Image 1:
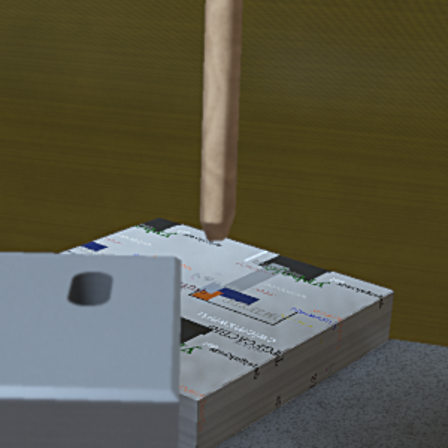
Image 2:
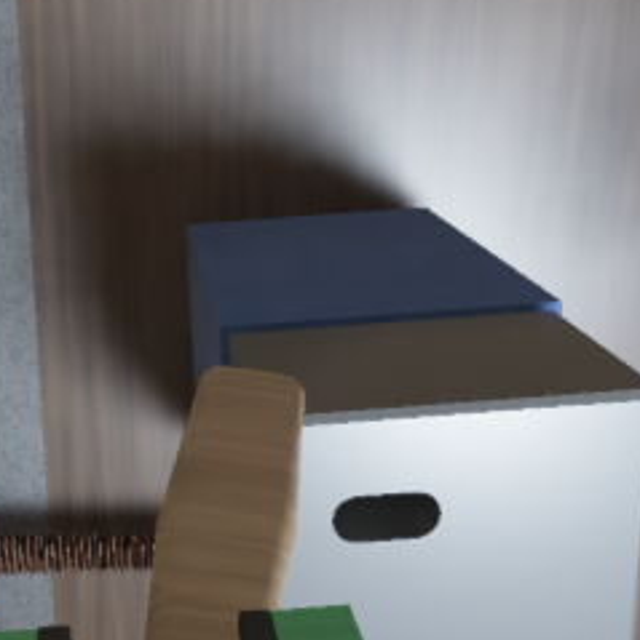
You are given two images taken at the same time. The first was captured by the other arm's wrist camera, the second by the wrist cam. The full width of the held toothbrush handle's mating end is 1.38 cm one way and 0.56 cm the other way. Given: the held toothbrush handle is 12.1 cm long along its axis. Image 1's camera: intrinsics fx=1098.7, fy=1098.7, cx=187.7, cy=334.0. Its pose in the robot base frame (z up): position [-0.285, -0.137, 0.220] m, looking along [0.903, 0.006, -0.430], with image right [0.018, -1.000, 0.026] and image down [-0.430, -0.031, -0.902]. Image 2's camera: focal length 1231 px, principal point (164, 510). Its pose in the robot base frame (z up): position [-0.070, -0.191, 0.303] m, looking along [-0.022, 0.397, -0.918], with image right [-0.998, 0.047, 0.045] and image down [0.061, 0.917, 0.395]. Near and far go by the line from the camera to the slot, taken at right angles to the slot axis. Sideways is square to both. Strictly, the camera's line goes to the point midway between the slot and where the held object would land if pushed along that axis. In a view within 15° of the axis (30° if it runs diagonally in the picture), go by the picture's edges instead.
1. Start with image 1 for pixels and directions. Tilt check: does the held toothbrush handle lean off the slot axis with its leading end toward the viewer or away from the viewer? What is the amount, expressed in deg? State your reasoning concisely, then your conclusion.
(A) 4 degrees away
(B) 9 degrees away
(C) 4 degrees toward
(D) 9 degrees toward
If it were straight, the held toothbrush handle would be seen about 70° from end-on
It's seen about 79° from end-on
Its tail end leans 79 - 70 = 9° away from the viewer, so its leading end points toward the viewer
Answer: D
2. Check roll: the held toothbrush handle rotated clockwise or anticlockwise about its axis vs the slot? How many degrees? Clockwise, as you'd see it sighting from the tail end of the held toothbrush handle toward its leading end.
10 degrees clockwise
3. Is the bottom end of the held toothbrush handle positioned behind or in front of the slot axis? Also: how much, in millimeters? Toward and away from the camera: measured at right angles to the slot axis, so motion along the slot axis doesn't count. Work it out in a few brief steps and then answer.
Image 1: leading end at (217, 237), slot at (90, 288)
Image 2: leading end at (252, 382), slot at (386, 517)
Let g be the gap along the axis, d the offset away from image 1's camera, and s the offset to the right in image 1
s ≈ 23.3 mm
In image 1 it looks 9.6 mm out along the axis: 0.92 g + 0.39 d - 0.03 s = 9.6
In image 2 it looks -7.3 mm across the axis (right is positive): -0.91 d + 0.41 s = -7.3
Solving: g = 3.3 mm, d = 18.5 mm
Answer: 18.5 mm behind
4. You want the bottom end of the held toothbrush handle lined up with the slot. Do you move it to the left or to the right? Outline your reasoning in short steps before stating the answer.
Leading end at (217, 237), slot at (90, 288)
Gap along the axis ≈ 3.3 mm
Pushed straight in, it lands at (216, 253)
Its miss has a component of 125.3 px to the right
Scale that way ≈ 5.38 px/mm
Offset = 125.3 / 5.38 = 23.3 mm
Answer: Left
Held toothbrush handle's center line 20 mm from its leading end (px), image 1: (220, 132)
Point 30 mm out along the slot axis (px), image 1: (88, 122)
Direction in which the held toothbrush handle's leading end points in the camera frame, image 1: [-0.02, 0.96, 0.28]
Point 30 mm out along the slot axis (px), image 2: (438, 616)
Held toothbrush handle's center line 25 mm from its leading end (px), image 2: (240, 449)
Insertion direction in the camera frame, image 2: [-0.04, -0.40, 0.92]
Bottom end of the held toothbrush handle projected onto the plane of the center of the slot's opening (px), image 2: (250, 374)
